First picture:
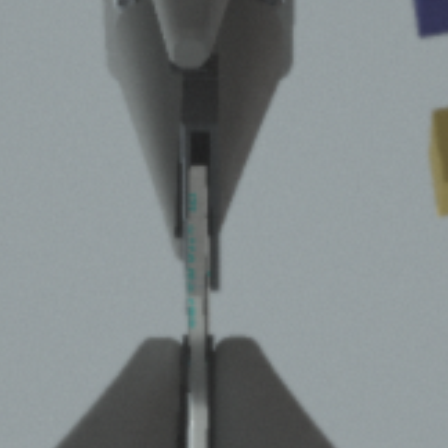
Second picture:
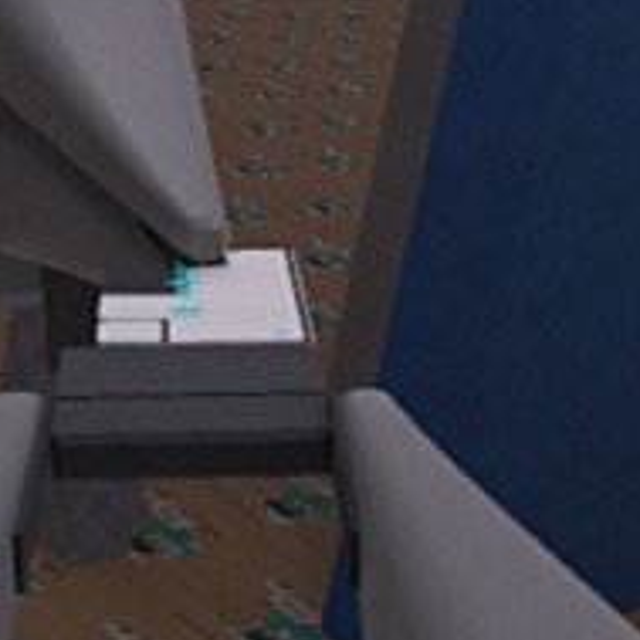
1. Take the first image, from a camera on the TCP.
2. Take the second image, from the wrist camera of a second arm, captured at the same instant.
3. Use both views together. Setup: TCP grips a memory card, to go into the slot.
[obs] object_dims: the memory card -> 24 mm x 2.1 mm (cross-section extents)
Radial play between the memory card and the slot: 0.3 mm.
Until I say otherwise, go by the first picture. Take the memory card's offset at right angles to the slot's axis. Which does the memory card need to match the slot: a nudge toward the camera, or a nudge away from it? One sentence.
It needs a nudge toward the camera.

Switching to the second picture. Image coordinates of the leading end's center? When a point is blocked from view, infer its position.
(206, 348)

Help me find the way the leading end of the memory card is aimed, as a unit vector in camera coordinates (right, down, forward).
[0.03, 0.36, -0.93]

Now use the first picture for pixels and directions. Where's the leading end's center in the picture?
(200, 243)

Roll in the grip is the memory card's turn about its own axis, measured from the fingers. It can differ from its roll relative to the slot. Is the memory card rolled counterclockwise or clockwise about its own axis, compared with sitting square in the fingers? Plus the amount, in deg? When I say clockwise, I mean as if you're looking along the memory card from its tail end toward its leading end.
counterclockwise, 0.7 degrees

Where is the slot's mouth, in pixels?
(201, 211)

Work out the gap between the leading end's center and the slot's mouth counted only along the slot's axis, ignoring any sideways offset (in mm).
5 mm

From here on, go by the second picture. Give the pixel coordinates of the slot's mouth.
(187, 366)

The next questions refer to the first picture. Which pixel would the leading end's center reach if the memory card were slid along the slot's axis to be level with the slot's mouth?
(200, 225)

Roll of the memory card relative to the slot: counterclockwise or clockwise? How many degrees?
counterclockwise, 0.7 degrees

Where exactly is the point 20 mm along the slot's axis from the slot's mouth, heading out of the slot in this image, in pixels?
(200, 289)

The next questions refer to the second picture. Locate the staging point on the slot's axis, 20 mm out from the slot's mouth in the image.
(183, 304)

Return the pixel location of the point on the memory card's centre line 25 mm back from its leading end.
(200, 276)

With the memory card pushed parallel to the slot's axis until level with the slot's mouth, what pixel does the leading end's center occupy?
(207, 365)

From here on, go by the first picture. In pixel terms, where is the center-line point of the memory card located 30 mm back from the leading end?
(198, 372)
